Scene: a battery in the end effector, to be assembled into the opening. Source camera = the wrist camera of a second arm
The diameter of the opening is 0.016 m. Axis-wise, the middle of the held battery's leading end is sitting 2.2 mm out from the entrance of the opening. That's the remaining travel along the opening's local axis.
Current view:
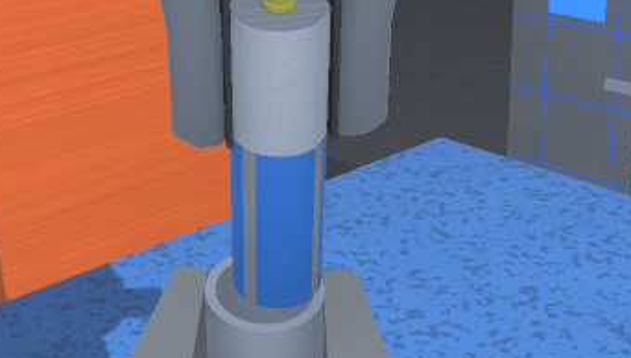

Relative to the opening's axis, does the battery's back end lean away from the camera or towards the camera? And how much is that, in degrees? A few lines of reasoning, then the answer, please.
Tip at (276, 278)
30 mm back along its center line: (277, 124)
If it were straight, that would be at (276, 121)
The difference has a component of 3.0 px towards the camera
At about 3.74 px/mm, that's 3.0 / 3.74 = 0.8 mm
Its back end leans asin(0.8 / 30) = 2° that way, so its tip points away from the camera
Final answer: 2 deg towards

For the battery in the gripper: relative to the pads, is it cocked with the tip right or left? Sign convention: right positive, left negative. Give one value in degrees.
0

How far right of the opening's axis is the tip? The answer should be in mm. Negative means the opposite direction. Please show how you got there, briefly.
Tip at (276, 278), opening at (264, 288)
Gap along the axis ≈ 2.2 mm
Pushed straight in, it lands at (276, 288)
Its miss has a component of 12.2 px right
Scale that way ≈ 6.2 px/mm
Offset = 12.2 / 6.2 = 2.0 mm
Final answer: 2.0

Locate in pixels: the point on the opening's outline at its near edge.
(264, 324)

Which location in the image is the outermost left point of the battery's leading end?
(232, 277)

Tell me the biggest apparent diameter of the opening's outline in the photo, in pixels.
99

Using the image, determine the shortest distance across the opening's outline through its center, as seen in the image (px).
68

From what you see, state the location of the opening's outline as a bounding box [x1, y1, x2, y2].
[215, 256, 314, 323]

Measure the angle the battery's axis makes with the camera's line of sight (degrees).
47

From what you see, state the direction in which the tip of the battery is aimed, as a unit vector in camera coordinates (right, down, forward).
[0.04, 0.87, 0.49]
